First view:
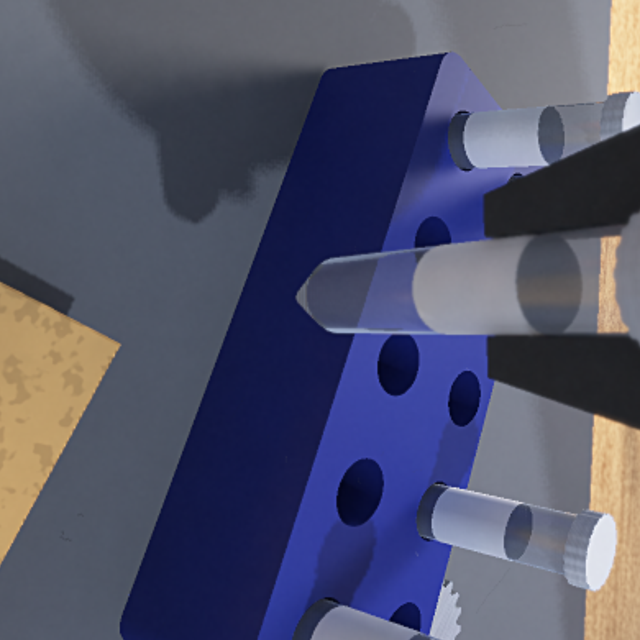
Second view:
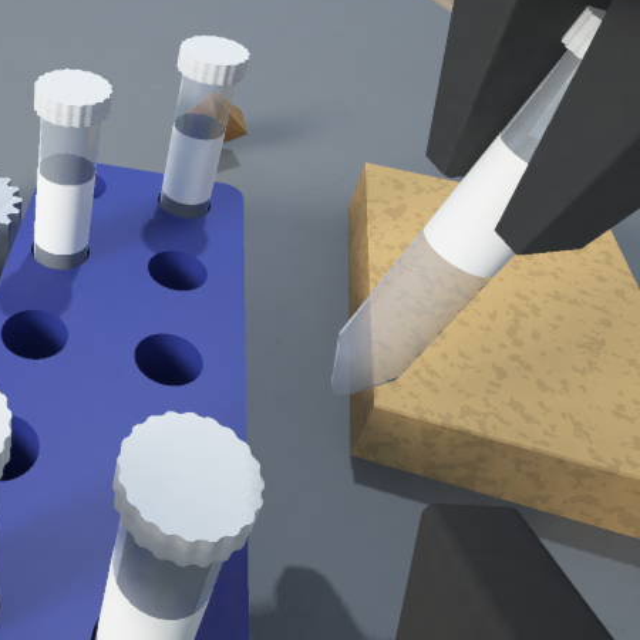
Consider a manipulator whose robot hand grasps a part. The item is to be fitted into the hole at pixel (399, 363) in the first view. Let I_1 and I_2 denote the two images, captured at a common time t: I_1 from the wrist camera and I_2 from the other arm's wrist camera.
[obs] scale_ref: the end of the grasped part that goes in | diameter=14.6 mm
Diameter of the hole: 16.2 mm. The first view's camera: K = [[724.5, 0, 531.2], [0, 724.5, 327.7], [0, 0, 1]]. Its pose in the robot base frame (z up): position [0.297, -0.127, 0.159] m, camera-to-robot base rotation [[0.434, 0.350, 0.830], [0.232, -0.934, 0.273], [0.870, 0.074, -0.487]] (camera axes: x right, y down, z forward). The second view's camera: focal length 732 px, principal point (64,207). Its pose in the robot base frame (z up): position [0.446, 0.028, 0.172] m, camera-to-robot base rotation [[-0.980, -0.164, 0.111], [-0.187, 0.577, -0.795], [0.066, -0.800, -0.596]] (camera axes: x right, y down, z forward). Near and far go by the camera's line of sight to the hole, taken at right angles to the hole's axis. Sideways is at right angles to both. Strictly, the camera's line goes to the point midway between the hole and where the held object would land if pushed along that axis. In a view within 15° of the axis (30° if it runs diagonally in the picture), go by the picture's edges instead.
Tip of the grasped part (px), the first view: (304,297)
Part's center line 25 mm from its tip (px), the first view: (377,293)
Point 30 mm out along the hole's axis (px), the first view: (501,376)
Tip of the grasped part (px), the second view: (338,389)
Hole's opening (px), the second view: (168,358)
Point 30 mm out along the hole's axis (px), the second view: (189,262)
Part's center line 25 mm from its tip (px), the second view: (401,316)
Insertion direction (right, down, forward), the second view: [-0.07, 0.80, 0.60]
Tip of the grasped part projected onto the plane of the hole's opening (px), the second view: (334,397)
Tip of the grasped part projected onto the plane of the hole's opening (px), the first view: (294,296)
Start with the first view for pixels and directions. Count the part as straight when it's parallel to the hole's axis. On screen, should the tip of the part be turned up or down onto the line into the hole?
up
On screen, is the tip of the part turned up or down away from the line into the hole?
down
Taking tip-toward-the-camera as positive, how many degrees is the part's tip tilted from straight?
-13 degrees
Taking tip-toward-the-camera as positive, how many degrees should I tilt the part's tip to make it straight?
13 degrees
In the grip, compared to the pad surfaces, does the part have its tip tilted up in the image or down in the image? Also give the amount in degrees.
0°
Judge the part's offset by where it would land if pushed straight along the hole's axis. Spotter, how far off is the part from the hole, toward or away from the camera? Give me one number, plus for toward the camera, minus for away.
+35.9 mm
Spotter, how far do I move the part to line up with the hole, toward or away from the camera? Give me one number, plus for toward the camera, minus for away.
-35.9 mm
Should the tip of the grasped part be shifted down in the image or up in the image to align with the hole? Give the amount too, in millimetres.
Down, 12.7 mm
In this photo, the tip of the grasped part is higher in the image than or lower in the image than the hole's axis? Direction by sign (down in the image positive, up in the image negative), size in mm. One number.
-12.7
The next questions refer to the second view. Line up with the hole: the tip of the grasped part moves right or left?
Left
